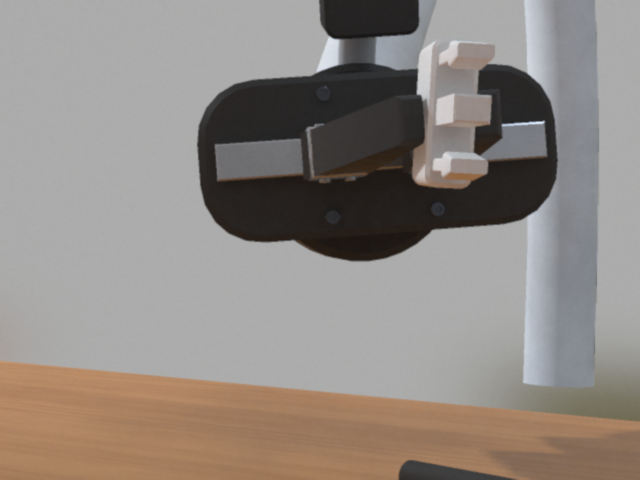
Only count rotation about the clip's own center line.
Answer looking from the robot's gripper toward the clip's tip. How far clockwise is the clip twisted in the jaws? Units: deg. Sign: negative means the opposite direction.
-7
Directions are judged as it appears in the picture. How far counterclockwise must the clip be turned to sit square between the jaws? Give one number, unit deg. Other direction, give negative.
+7
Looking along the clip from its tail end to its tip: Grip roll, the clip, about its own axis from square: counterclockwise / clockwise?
Counterclockwise
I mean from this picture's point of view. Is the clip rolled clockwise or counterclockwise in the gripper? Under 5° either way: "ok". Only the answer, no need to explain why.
Clockwise
